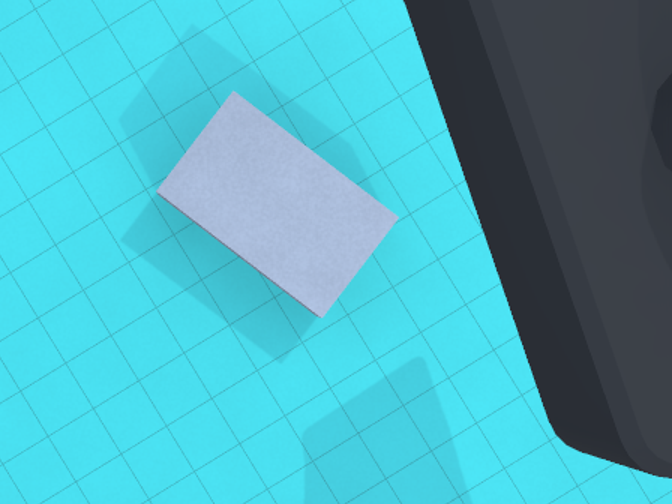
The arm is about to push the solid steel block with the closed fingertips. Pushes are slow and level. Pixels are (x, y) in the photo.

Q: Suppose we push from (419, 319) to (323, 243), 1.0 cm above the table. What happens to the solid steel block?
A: It slides along with almost no turn.
